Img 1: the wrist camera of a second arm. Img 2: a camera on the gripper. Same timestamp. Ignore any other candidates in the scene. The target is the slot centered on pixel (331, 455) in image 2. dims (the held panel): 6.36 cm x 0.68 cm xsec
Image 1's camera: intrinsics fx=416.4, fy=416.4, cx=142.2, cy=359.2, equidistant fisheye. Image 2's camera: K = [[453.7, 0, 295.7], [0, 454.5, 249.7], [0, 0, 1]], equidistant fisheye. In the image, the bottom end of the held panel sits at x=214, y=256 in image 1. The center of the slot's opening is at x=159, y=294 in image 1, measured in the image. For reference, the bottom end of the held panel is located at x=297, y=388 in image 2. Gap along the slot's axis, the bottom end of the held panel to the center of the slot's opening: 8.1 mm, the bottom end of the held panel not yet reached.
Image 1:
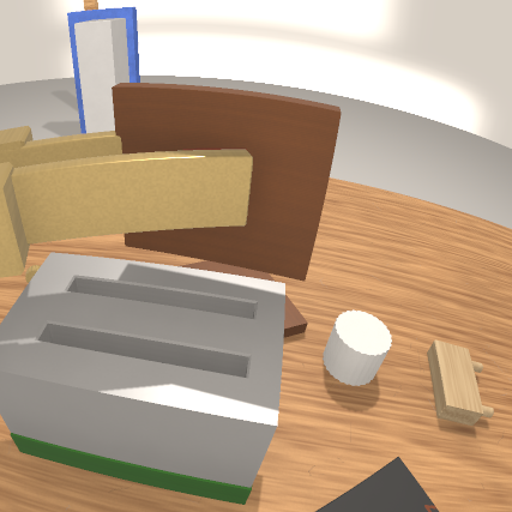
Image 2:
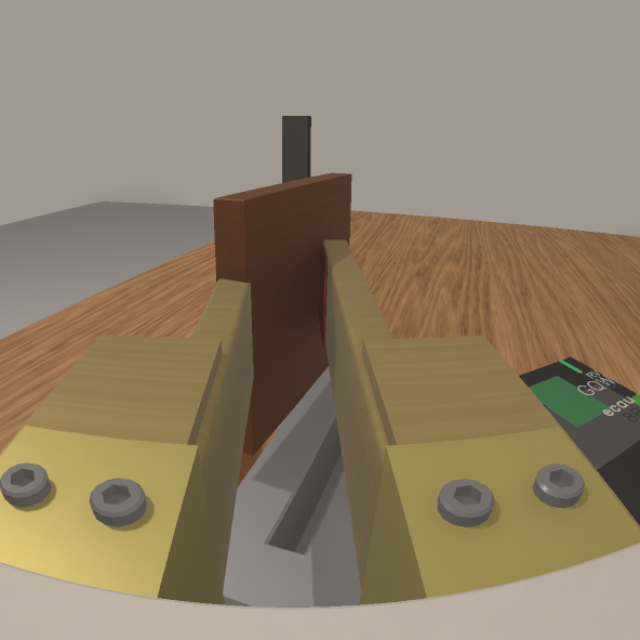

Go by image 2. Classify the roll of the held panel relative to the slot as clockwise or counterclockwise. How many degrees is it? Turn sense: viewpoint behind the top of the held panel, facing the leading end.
5 deg clockwise
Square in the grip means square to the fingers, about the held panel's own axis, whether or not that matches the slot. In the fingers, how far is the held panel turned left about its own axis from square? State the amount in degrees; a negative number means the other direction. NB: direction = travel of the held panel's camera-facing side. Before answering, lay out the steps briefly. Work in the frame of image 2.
Across its leading end, its midline runs from x=286, y=385 to x=308, y=390
Square in the fingers, that would run from x=285, y=388 to x=309, y=388
So it's rolled about 25° left
Answer: 25
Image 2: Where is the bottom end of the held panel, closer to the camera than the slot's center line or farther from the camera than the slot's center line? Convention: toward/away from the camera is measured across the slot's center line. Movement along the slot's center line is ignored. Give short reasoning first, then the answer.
Image 2: leading end at x=297, y=388, slot at x=331, y=455
Image 1: leading end at x=214, y=256, slot at x=159, y=294
Let g be the gap along the axis, d the offset away from image 2's camera, and s the offset to the right in image 2
s ≈ -9.6 mm
In image 2 it looks 18.7 mm out along the axis: 0.76 g + 0.65 d + 0.03 s = 18.7
In image 1 it looks 19.5 mm across the axis (right is positive): 1.0 d + 0.04 s = 19.5
Solving: g = 8.0 mm, d = 19.9 mm
Answer: farther
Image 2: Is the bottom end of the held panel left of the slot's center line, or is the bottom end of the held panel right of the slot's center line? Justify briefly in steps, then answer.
Leading end at x=297, y=388, slot at x=331, y=455
Gap along the axis ≈ 8.1 mm
Pushed straight in, it lands at x=297, y=411
Its miss has a component of 35.1 px left
Scale that way ≈ 3.65 px/mm
Offset = 35.1 / 3.65 = 9.6 mm
Answer: left
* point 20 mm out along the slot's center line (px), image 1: x=157, y=245
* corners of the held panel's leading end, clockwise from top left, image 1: x=132, y=236, x=305, y=270, x=304, y=281, x=125, y=246
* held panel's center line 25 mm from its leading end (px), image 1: x=219, y=191
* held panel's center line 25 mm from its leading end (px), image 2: x=298, y=307
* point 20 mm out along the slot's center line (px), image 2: x=335, y=391
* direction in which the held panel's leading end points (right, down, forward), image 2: [-0.01, 0.97, 0.25]
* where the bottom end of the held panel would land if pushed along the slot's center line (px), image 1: x=213, y=275
